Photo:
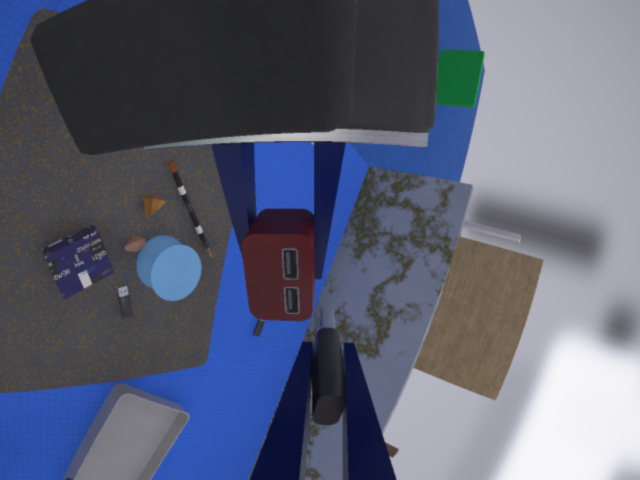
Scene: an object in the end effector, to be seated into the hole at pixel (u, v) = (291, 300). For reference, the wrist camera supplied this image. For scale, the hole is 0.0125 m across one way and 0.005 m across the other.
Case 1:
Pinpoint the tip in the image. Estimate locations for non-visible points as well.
(324, 321)
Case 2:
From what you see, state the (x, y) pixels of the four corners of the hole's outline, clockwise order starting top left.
(285, 287), (297, 288), (298, 312), (286, 312)
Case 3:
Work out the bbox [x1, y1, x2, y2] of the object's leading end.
[315, 307, 334, 334]
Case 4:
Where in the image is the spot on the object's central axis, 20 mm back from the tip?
(326, 359)
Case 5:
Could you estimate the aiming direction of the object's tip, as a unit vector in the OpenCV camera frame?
[-0.02, -0.42, 0.91]
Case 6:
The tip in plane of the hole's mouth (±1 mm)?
no
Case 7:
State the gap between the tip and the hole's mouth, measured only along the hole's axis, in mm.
15.1
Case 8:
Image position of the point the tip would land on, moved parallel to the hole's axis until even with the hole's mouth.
(325, 298)
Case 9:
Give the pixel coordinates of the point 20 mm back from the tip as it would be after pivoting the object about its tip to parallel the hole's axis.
(324, 359)
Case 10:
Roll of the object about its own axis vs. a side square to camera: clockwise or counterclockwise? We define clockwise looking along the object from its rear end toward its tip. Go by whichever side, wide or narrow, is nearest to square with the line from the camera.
clockwise
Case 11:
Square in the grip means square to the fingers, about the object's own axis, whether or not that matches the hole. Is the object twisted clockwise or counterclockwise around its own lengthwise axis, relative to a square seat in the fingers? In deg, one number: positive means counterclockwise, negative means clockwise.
-10
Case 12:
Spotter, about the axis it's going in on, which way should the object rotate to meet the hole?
Counterclockwise
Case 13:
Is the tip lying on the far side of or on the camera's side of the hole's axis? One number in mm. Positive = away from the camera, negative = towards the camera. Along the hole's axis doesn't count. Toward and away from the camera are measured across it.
-2.8
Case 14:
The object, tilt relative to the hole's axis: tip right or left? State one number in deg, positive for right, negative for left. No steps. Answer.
-2
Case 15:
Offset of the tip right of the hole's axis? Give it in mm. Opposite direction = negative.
+13.5
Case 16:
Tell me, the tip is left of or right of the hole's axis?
right
